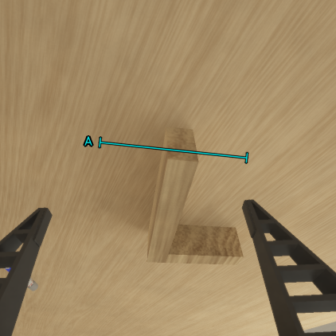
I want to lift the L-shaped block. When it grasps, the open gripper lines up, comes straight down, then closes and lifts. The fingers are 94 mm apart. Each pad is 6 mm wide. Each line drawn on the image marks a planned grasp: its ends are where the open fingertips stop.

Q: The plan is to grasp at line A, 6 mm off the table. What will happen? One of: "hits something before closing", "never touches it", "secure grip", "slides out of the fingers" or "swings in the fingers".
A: secure grip
